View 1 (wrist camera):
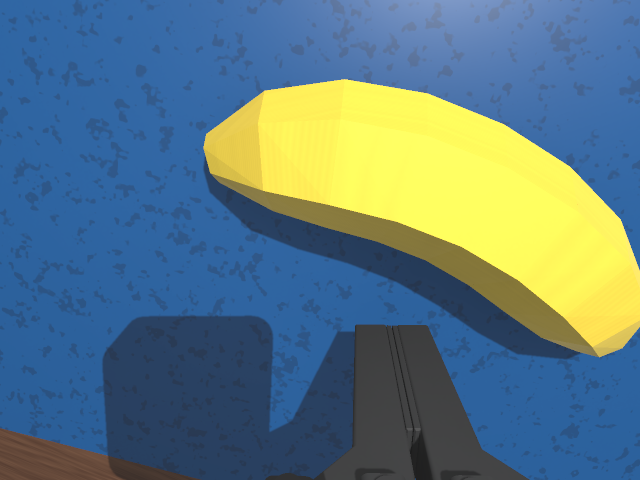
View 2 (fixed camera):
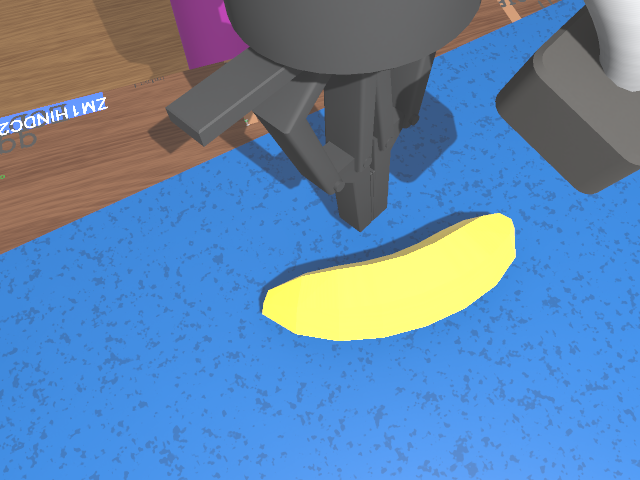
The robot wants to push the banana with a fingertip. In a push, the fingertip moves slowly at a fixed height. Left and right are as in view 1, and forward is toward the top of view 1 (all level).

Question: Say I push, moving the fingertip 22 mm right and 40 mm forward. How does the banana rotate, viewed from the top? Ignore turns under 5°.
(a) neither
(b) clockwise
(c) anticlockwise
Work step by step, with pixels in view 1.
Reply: The push goes from (390, 346) to (491, 193).
In view 1, it goes mostly up.
The center of mass is at (452, 210).
The push's line passes right of the center of mass.
Pushing up, right of the center of mass, turns it counterclockwise.
Answer: c

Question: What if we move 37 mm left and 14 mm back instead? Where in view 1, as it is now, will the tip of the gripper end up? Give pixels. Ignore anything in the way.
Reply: (251, 391)

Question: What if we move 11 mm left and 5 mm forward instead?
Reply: (349, 329)

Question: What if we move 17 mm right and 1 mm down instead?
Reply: (454, 344)
